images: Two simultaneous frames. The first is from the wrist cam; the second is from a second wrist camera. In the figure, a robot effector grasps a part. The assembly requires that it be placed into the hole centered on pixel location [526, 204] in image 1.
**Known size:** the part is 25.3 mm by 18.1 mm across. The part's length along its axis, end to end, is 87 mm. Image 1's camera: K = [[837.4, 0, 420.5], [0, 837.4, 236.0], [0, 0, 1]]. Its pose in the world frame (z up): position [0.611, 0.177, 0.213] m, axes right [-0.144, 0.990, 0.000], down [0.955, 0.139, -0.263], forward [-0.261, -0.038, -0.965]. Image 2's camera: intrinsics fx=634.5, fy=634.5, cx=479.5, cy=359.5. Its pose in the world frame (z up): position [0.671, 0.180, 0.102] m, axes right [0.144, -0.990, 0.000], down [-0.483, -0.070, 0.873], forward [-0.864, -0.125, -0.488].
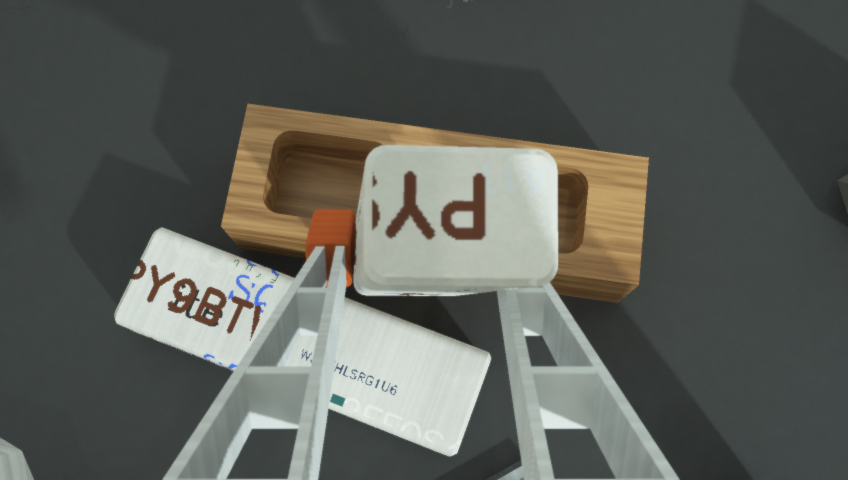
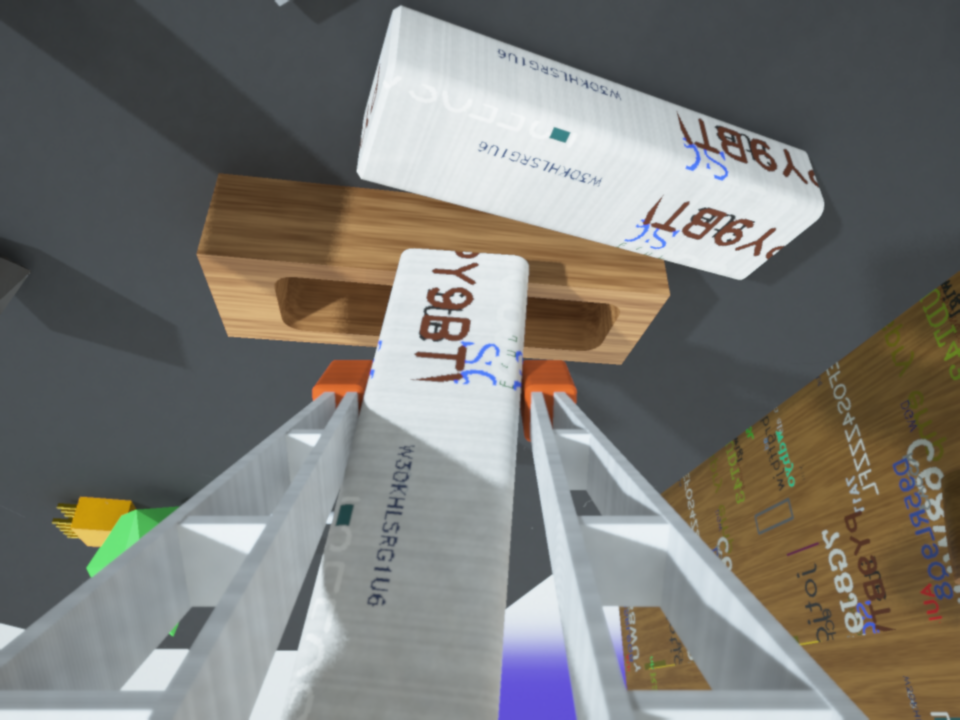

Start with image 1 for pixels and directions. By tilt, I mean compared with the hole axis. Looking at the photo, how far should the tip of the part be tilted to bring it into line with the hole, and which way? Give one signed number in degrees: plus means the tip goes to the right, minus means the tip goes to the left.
7.4°
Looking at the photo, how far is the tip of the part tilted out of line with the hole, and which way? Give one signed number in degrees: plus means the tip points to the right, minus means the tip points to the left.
-7.4°
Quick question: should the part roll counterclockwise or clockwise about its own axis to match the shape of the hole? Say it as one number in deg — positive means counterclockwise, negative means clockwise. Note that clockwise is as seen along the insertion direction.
-8.3
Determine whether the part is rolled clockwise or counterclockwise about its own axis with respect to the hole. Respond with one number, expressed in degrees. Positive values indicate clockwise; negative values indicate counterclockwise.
-8.3
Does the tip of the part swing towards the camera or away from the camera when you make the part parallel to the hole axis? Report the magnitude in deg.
towards, 9.0°
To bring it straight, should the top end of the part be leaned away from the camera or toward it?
Lean it 9.0 degrees away from the camera.
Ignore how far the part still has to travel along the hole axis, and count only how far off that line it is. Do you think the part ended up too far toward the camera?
Yes
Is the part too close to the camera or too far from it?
Too close
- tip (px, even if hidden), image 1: (408, 256)
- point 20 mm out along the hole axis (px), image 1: (537, 176)
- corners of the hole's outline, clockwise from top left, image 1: (472, 154), (590, 170), (581, 256), (460, 239)
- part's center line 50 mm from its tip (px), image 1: (432, 238)
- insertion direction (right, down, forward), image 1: [0.00, 0.26, 0.96]
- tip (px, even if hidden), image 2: (465, 282)
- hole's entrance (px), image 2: (343, 309)
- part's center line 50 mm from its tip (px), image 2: (430, 504)
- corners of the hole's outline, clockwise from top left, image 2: (271, 275), (409, 286), (405, 338), (284, 329)
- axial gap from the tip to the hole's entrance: 2.6 mm
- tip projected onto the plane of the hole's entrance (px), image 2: (465, 272)
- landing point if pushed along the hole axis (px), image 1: (409, 259)
